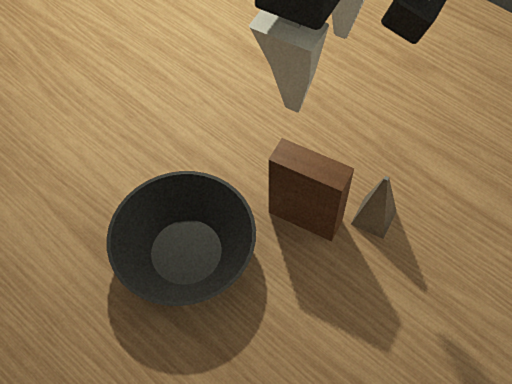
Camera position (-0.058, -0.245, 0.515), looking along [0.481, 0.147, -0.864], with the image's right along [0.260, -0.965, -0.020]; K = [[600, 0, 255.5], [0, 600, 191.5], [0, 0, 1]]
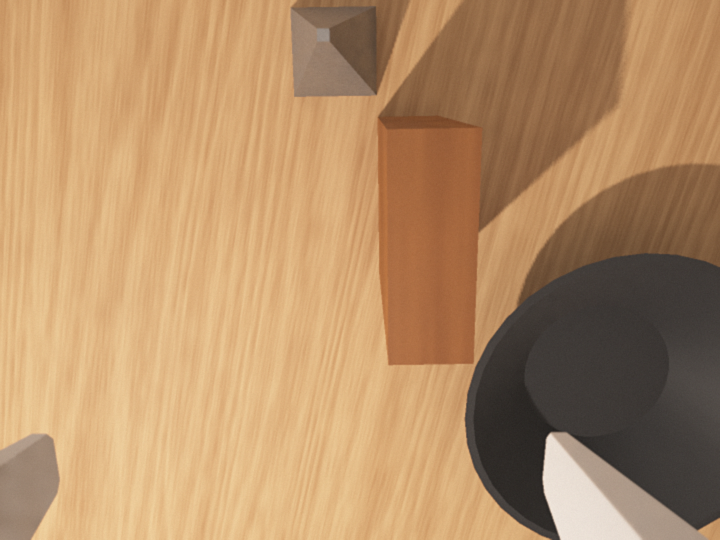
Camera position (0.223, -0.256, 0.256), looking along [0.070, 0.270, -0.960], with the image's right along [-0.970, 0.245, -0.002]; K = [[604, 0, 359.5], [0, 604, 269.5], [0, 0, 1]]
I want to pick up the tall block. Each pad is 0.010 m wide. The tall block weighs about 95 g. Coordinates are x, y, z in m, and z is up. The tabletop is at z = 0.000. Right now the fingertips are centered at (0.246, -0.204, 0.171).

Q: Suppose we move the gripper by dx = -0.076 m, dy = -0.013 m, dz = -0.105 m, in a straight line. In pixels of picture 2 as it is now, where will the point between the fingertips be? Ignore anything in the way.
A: (553, 178)

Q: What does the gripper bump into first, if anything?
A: The tall block
